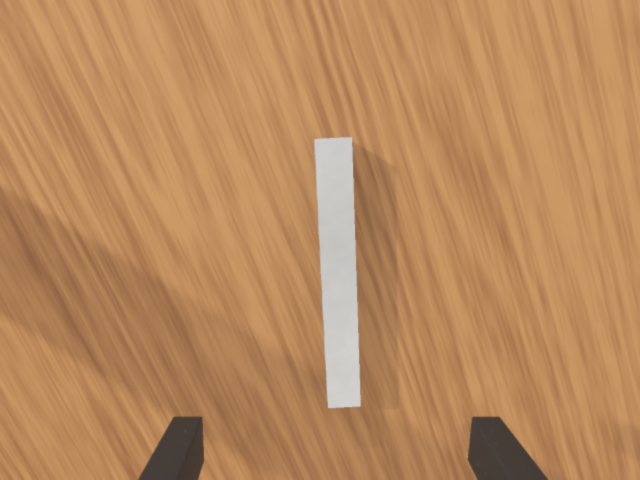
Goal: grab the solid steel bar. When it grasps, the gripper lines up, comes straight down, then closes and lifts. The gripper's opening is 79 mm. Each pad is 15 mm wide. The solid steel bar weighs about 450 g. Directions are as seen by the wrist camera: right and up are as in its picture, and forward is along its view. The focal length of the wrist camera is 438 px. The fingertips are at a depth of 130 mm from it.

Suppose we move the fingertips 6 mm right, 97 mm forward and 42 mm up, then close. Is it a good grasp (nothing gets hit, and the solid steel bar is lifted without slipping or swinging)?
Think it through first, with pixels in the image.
Open fingertips: (265, 271) and (417, 273)
Their height above the table: 14 mm
Way in: clear.
The fingers overlap it by 10 mm from their tips.
Width at the pads: 17 mm
Once gripped, the pads press on it head-on.
Weight: about 450 g
Center of mass: (337, 274), 2 mm horizontally from the middle of where it's gripped
The pads can hold that.
Answer: Yes.

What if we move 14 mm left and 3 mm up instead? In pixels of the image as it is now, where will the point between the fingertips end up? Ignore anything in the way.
(291, 430)

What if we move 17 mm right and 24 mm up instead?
(393, 358)
